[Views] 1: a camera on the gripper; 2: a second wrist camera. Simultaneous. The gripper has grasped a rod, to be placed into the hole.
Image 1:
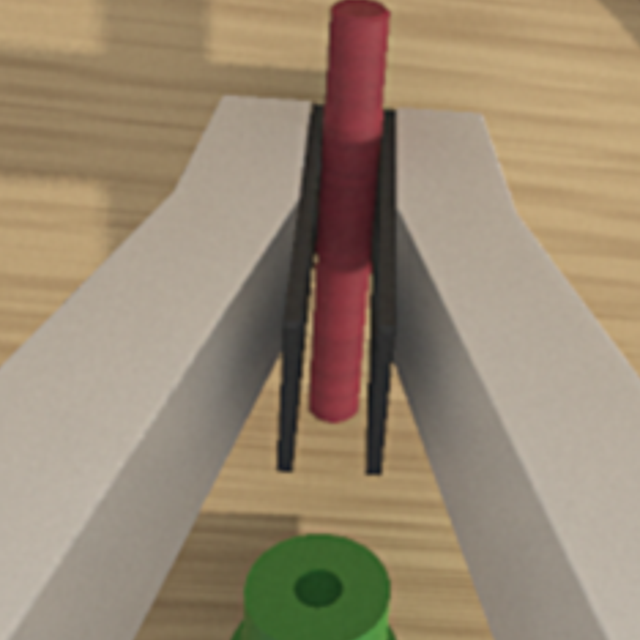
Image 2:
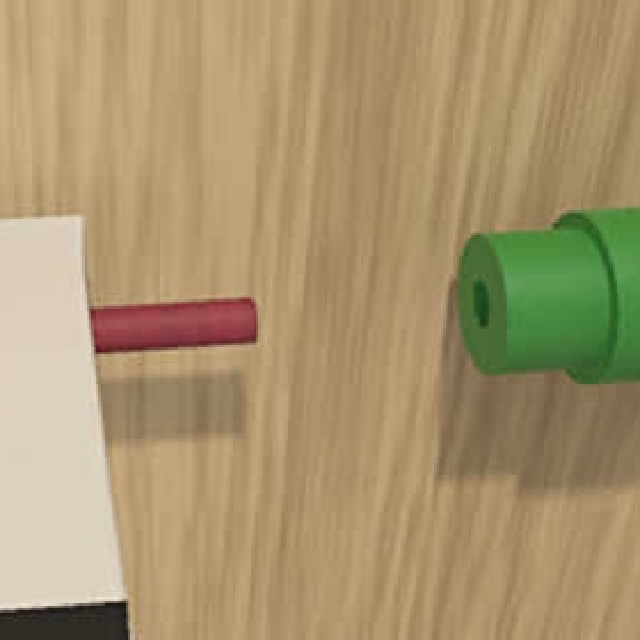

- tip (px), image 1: (333, 408)
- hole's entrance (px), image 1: (318, 588)
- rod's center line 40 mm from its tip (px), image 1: (355, 80)
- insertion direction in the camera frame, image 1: [-0.11, 0.89, 0.45]
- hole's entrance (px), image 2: (481, 304)
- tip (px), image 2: (255, 320)
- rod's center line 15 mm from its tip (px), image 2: (131, 328)
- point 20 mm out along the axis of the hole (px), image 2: (319, 315)
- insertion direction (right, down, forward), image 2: [1.00, -0.07, 0.05]
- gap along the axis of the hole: 27.9 mm
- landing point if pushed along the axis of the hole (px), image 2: (482, 304)
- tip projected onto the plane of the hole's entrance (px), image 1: (320, 591)
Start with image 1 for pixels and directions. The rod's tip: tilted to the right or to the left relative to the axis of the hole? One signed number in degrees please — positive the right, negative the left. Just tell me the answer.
0
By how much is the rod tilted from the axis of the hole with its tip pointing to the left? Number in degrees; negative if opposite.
0
